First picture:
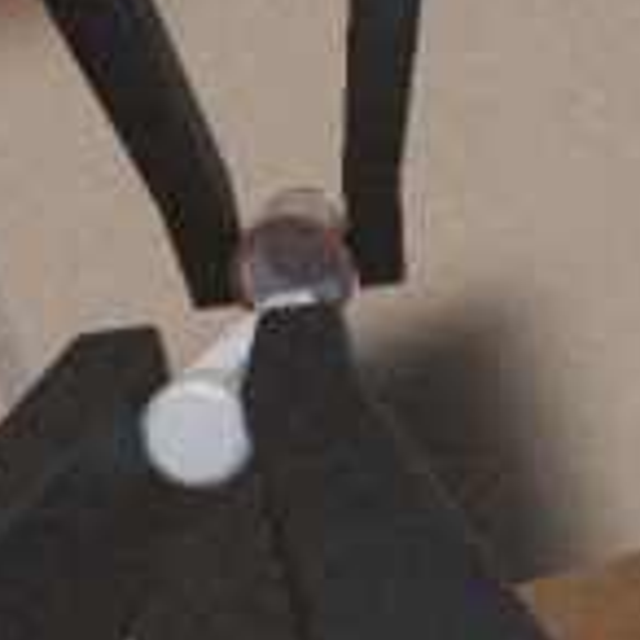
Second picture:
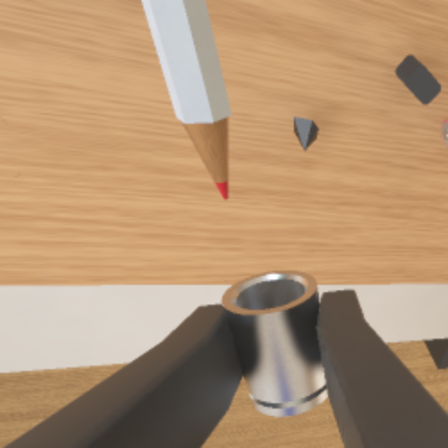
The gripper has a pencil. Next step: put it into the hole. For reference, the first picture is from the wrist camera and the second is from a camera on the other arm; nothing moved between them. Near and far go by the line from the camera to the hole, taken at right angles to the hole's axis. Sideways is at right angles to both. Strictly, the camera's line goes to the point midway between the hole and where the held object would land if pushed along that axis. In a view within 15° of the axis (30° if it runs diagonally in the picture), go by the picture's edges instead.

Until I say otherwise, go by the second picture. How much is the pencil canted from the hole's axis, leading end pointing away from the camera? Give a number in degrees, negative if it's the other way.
8
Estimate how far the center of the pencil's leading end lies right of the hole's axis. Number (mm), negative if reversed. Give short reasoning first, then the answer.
Leading end at (226, 198), hole at (270, 290)
Gap along the axis ≈ 23.2 mm
Pushed straight in, it lands at (250, 292)
Its miss has a component of 19.7 px left
Scale that way ≈ 4.31 px/mm
Offset = 19.7 / 4.31 = 4.6 mm
So: -4.6
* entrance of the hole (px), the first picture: (293, 274)
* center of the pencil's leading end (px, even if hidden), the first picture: (309, 305)
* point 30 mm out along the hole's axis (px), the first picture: (276, 319)
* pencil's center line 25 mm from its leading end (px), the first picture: (287, 330)
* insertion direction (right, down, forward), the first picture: [-0.11, -0.30, 0.95]
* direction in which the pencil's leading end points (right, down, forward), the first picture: [-0.07, -0.18, 0.98]
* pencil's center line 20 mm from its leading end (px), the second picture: (200, 101)
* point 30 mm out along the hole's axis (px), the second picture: (241, 165)
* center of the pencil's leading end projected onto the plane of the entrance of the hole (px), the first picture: (318, 272)
